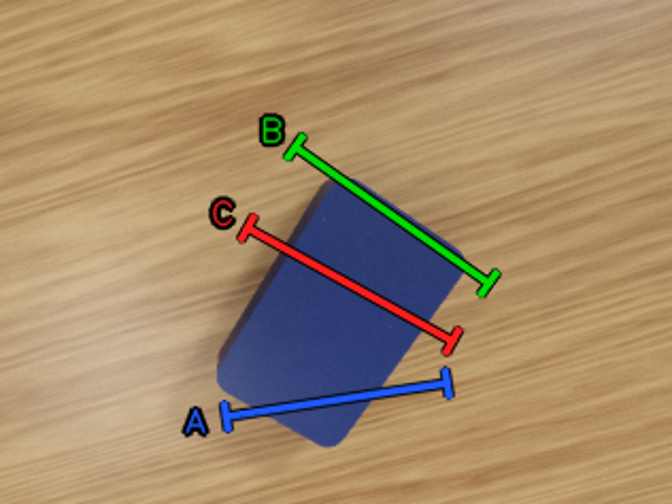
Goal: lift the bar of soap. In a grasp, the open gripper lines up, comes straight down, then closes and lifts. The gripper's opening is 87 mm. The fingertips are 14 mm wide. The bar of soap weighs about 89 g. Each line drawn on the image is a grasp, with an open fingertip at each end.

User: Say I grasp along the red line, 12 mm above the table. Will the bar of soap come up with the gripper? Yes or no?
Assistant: Yes
